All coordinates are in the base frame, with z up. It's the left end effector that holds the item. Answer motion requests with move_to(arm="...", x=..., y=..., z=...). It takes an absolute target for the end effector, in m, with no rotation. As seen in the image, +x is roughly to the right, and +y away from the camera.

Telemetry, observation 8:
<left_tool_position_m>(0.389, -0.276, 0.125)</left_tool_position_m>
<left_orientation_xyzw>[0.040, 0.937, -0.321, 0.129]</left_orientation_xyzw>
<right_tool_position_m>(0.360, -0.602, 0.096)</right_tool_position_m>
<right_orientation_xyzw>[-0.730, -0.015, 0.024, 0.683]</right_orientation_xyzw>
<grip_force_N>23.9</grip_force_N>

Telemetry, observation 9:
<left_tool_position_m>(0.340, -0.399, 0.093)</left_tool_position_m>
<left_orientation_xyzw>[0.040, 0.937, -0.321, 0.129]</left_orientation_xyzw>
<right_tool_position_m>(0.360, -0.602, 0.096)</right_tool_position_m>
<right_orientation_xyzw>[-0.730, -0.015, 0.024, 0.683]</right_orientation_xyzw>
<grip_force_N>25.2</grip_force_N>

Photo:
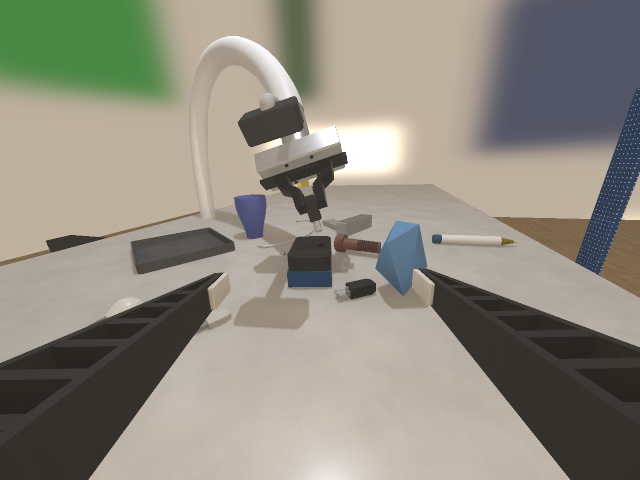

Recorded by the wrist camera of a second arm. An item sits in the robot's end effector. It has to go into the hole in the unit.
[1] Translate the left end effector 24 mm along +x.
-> move_to(arm="left", x=0.364, y=-0.399, z=0.093)
